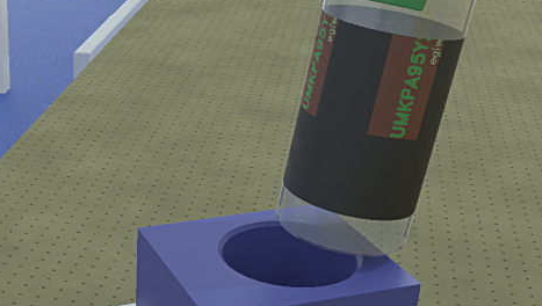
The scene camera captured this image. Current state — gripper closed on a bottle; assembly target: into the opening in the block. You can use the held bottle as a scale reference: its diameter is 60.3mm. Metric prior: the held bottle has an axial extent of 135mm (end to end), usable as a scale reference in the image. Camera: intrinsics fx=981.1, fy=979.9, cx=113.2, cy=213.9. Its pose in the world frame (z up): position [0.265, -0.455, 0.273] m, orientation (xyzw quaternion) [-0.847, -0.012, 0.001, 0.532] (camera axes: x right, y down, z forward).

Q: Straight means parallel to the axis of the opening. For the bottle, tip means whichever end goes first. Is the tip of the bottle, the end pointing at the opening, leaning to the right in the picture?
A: No

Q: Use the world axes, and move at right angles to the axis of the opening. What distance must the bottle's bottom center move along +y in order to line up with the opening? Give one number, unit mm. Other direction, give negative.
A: -10.7

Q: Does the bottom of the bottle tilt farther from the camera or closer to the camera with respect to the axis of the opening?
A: Closer

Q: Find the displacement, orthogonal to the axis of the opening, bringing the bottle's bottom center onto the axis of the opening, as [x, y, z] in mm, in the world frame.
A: [-23.9, -10.7, 0.0]

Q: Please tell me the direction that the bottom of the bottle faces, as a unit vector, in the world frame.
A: [-0.13, -0.05, -0.99]

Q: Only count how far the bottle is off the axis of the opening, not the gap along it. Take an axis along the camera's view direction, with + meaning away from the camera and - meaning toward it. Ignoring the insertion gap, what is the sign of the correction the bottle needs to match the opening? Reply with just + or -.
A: -

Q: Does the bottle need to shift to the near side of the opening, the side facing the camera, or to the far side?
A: near

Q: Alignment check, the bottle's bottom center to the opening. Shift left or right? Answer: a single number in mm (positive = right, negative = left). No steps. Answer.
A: -21.1

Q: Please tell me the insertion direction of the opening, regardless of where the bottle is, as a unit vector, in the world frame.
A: [0.00, 0.00, -1.00]
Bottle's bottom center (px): [338, 229]
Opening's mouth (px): [289, 252]
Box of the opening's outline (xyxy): [222, 222, 357, 285]
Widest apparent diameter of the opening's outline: 136 px
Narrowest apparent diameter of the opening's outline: 61 px
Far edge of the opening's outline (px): [293, 223]
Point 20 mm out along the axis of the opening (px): [293, 212]
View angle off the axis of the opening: 63 degrees
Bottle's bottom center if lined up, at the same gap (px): [290, 239]
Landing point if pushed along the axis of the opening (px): [337, 242]
